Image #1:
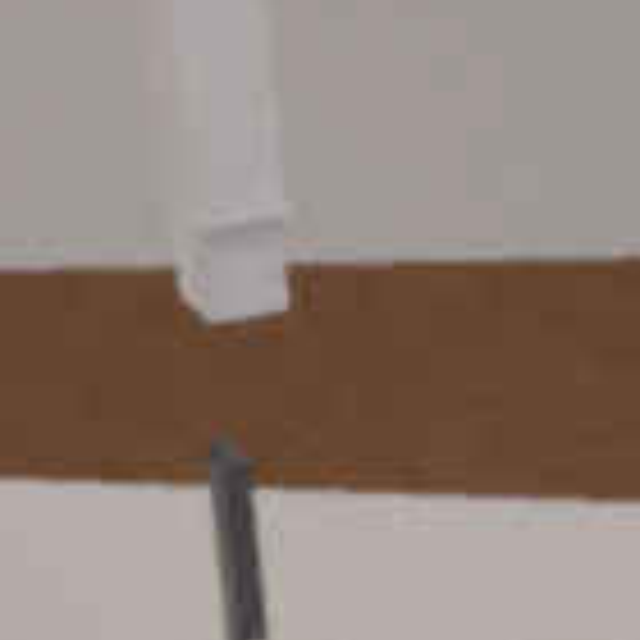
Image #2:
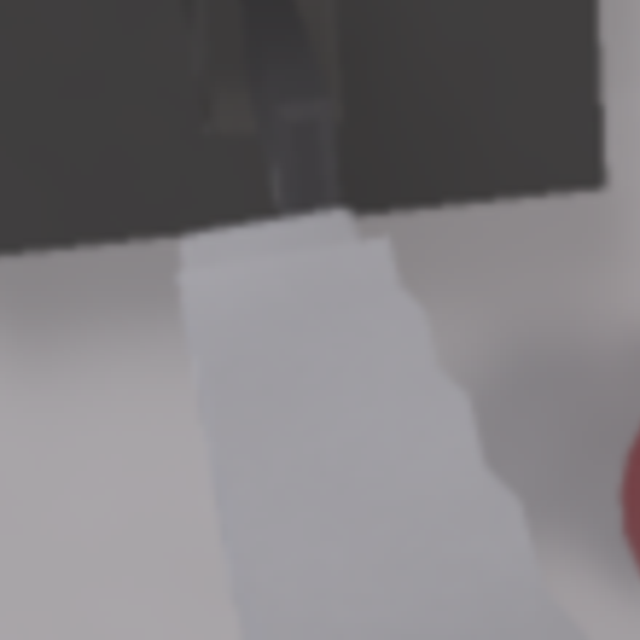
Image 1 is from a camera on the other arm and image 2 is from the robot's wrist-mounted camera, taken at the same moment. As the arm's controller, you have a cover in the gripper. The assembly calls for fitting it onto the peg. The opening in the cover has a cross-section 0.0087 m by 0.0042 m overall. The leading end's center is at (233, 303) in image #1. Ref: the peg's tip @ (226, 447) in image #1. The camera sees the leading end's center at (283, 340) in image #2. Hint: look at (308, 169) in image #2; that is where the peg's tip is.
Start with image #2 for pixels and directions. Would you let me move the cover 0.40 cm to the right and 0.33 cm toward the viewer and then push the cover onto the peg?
No. Tilt the cover's tail end 2° away from the viewer, pivoting on its leading end. Turn it 3° clockwise, as seen from its tail end. Then make that move, and push it straight on.
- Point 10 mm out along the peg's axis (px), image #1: (217, 364)
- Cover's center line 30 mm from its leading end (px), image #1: (203, 49)
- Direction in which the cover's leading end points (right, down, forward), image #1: [0.12, 0.97, 0.22]
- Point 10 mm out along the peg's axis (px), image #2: (327, 228)
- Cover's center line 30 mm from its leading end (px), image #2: (362, 590)
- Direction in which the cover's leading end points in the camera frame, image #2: [-0.02, -0.26, 0.96]
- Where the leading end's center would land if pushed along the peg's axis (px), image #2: (258, 236)
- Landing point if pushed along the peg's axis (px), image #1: (247, 433)
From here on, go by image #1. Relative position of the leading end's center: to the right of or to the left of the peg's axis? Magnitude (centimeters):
Right, 0.26 cm
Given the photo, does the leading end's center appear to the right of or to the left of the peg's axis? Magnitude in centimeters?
Right, 0.26 cm
